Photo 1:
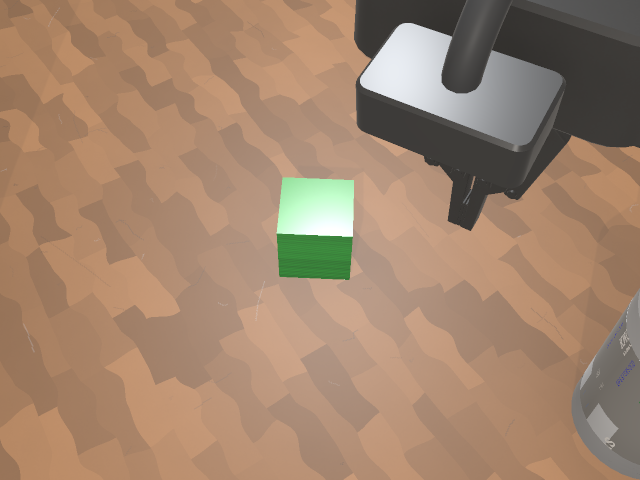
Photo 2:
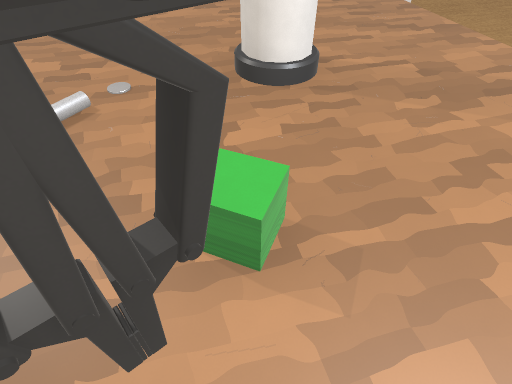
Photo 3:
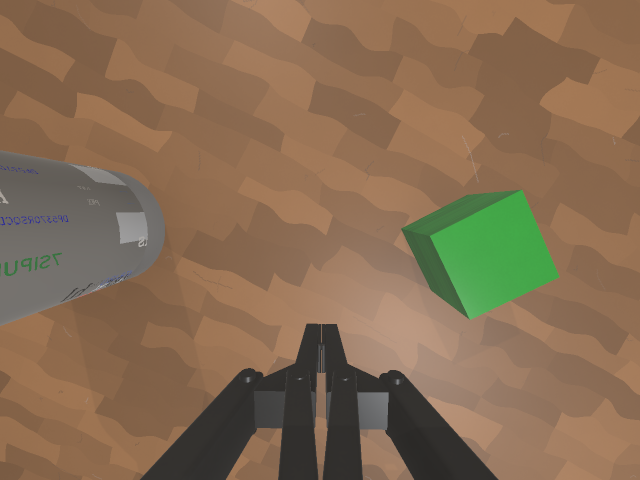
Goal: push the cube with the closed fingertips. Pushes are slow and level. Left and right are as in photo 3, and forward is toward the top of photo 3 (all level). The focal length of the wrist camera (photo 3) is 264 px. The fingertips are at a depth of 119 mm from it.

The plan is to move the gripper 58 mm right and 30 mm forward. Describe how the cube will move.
It slides along with almost no turn.

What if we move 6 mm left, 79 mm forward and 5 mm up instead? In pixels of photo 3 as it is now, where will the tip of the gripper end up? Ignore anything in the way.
(305, 154)

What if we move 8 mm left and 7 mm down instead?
(305, 328)
